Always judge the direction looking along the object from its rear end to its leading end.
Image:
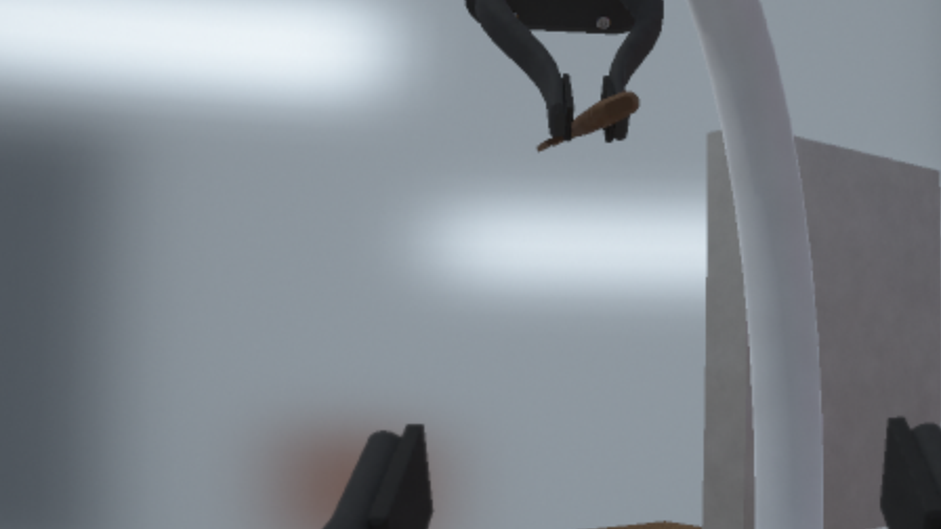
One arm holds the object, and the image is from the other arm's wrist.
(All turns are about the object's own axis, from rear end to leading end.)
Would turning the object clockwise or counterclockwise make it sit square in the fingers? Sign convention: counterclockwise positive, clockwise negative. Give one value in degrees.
24
